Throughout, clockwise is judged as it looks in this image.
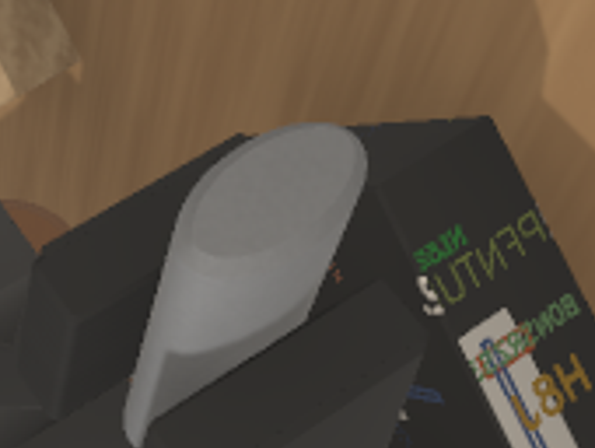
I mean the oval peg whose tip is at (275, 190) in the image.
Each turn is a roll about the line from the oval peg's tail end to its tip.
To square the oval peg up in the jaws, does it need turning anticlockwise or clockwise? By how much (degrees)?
Clockwise, 5 deg
